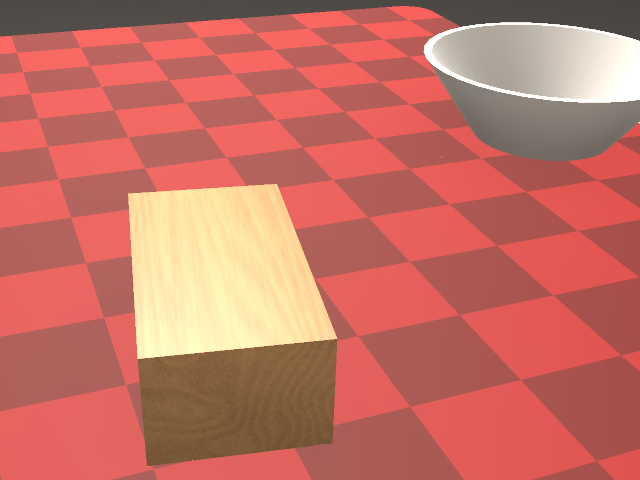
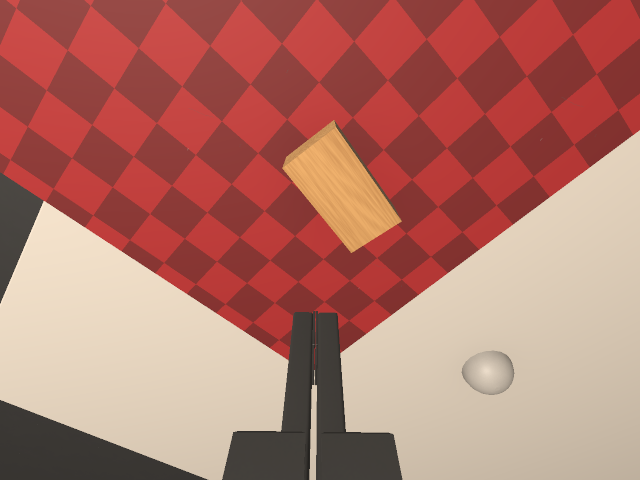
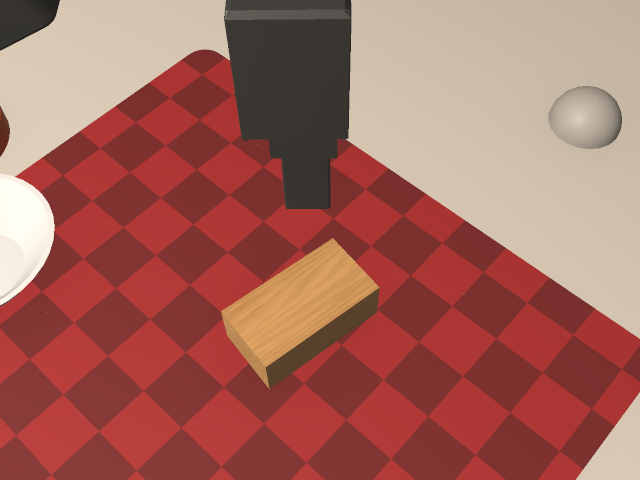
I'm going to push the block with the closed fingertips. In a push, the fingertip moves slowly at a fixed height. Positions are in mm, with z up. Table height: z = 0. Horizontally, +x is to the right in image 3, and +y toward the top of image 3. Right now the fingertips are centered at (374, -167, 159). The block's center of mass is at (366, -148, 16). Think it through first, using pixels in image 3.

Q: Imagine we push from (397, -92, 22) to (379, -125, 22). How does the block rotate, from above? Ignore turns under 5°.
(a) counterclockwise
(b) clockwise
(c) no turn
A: Center of mass: (301, 311)
Path: (350, 228) to (322, 273)
The line of the push goes through the center of mass.
That leaves almost no lever to turn it.
Answer: c
